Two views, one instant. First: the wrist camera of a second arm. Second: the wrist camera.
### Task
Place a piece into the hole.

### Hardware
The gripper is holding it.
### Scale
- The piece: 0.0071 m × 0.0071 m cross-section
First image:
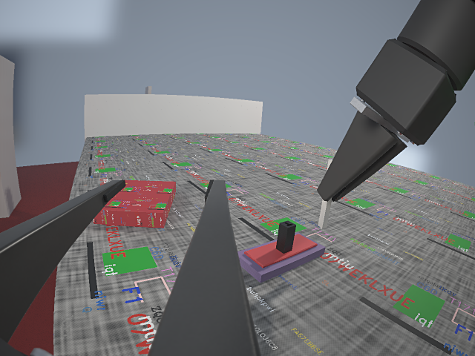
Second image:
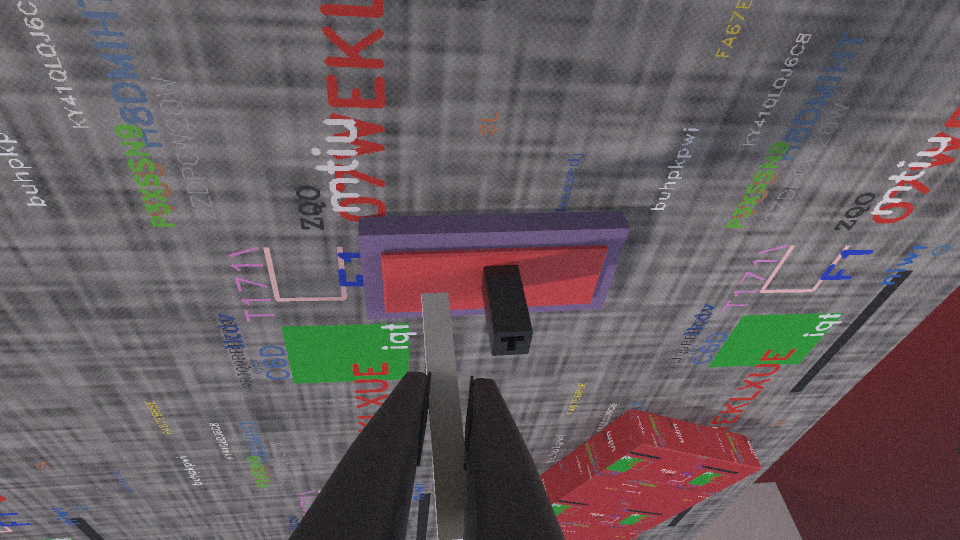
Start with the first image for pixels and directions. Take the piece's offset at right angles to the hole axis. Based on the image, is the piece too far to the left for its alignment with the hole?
No
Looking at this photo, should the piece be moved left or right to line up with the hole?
It should be moved left.
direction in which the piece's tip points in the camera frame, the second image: [-0.12, -0.72, 0.68]
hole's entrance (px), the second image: (511, 343)
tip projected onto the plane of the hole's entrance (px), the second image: (434, 300)
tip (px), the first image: (321, 226)
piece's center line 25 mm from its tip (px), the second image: (441, 378)
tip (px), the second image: (434, 301)
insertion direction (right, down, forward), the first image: [-0.06, 0.96, 0.26]
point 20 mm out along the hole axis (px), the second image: (522, 400)
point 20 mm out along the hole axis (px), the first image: (290, 204)
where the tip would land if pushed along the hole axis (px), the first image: (321, 227)
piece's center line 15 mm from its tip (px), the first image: (324, 212)
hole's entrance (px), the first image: (287, 224)
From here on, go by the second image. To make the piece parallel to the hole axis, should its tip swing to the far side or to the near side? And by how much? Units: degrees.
0°
